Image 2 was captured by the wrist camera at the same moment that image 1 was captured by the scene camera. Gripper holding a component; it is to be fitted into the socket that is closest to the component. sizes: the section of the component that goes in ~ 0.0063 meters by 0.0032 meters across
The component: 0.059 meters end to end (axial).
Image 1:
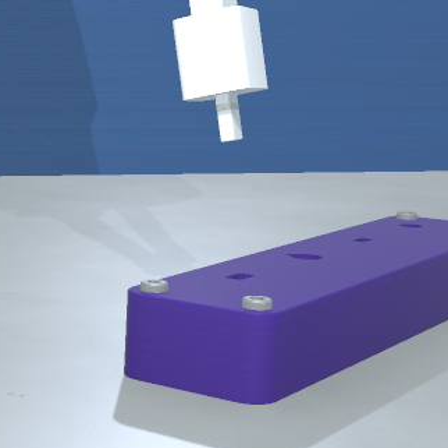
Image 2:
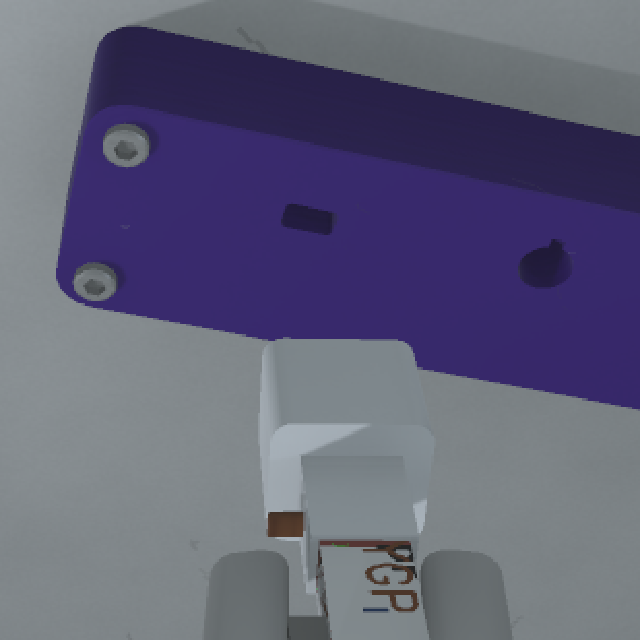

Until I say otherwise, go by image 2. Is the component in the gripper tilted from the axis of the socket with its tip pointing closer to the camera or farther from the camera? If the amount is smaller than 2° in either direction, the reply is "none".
Farther
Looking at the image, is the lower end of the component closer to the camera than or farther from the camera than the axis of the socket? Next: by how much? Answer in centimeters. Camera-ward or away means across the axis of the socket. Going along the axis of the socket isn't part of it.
Closer, 0.41 cm
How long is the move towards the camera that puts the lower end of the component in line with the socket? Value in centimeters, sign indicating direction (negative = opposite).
-0.41
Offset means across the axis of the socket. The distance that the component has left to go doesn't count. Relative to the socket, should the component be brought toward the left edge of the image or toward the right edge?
It should be brought toward the left edge.
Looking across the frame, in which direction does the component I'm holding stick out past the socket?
To the right.
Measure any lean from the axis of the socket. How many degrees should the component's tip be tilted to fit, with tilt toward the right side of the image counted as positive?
4°
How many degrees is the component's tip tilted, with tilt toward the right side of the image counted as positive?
-4°
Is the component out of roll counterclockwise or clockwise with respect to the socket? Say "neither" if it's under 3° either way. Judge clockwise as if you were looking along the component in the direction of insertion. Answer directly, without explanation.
Counterclockwise
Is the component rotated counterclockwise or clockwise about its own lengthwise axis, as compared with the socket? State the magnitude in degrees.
Counterclockwise, 11°
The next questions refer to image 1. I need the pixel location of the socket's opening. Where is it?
(239, 276)
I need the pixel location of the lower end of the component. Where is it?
(231, 140)
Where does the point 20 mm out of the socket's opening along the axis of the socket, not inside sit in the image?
(246, 186)
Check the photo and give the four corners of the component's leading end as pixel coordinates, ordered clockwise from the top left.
(220, 142), (234, 139), (243, 138), (229, 141)
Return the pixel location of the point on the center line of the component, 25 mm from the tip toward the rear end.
(216, 25)
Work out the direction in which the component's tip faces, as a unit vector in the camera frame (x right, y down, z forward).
[0.16, 0.98, 0.09]
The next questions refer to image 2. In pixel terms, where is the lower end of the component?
(327, 349)
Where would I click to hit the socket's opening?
(309, 219)
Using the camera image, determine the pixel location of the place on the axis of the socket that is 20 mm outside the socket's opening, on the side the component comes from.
(311, 321)
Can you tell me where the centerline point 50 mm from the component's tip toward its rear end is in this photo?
(372, 628)
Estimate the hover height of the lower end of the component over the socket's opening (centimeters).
2.96 cm
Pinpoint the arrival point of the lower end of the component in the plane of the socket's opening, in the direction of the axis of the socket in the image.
(323, 194)
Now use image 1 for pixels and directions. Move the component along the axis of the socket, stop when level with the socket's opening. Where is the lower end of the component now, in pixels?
(223, 273)
